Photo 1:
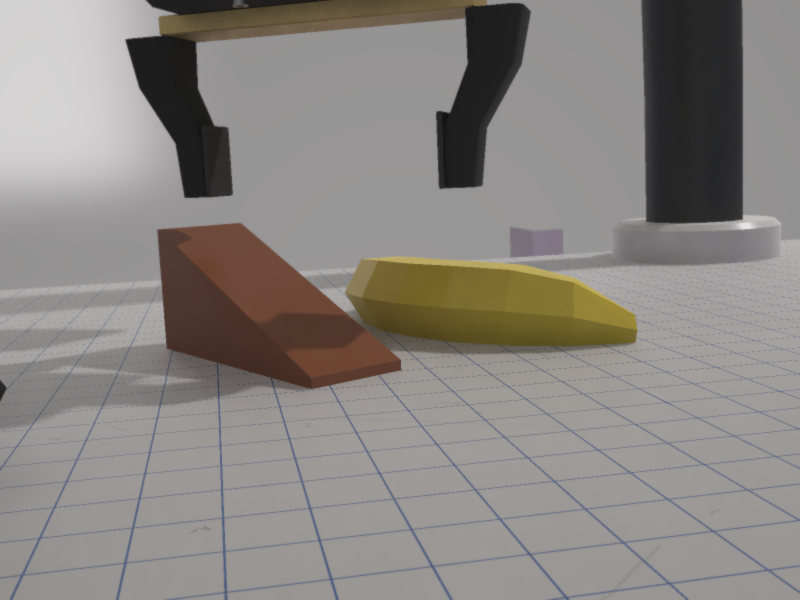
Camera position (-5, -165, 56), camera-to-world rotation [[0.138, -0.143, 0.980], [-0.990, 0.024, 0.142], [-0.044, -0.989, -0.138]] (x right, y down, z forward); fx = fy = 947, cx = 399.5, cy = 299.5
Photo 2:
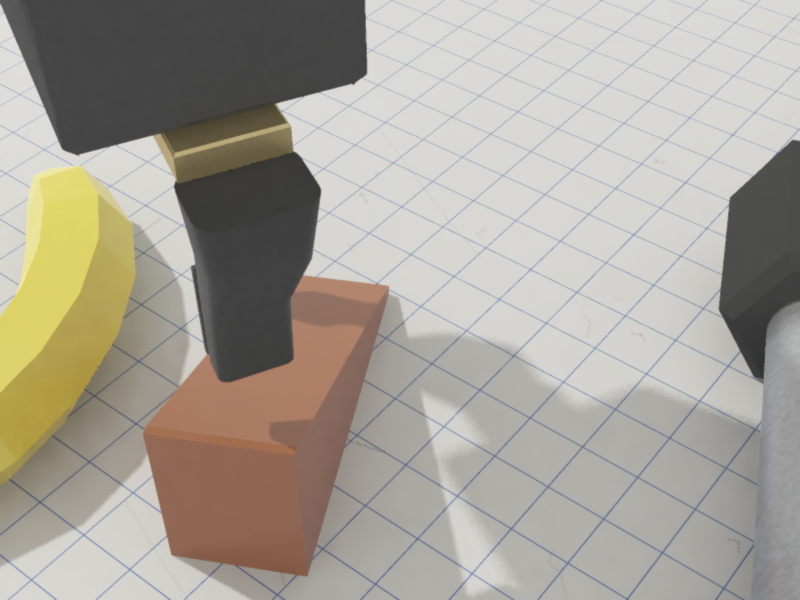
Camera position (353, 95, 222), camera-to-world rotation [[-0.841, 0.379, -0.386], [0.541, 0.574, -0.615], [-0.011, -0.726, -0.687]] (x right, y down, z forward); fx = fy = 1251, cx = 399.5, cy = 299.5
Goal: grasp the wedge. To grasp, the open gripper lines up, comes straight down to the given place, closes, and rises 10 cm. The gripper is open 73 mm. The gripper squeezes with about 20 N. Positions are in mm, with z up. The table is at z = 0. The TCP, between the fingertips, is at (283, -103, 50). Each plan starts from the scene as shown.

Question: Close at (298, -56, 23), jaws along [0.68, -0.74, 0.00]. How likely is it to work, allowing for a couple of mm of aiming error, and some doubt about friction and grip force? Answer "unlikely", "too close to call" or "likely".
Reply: likely

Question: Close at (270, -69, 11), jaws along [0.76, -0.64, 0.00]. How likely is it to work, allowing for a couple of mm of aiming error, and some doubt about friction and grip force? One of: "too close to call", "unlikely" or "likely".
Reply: likely

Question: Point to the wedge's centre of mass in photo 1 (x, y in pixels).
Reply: (250, 311)

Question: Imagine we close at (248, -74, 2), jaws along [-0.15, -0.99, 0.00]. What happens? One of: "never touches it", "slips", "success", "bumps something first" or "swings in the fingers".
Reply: bumps something first

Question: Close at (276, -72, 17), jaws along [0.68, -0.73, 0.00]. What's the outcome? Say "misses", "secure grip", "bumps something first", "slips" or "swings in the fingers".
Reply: secure grip

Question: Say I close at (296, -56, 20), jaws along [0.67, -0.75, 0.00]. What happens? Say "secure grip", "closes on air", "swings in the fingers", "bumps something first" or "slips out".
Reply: secure grip
